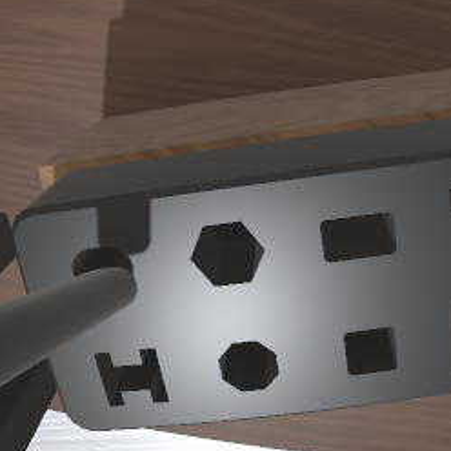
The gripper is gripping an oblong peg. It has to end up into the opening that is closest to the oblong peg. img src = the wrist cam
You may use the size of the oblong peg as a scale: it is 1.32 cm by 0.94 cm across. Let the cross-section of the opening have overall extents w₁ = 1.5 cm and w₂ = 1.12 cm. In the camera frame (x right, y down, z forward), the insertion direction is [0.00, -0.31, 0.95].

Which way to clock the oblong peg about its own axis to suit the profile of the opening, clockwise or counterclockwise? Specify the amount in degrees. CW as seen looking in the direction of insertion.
1 degree counterclockwise
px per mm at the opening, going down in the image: 3.8
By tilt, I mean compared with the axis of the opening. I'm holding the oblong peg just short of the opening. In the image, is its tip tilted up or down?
Down
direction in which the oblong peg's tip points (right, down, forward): [0.02, -0.02, 1.00]
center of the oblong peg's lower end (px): x=109, y=288
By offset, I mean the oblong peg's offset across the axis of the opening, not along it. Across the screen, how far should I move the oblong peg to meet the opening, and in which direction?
5.0 mm to the left
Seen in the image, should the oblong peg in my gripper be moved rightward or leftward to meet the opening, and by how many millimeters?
Leftward, 5.0 mm
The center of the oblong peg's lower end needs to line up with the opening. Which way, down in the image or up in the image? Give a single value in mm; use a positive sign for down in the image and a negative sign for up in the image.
1.0
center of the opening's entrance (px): x=102, y=270
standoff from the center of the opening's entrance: 12.7 mm
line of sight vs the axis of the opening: 28 degrees
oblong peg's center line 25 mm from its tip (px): x=73, y=305
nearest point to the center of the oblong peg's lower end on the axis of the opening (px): x=89, y=292
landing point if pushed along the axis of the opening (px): x=121, y=266
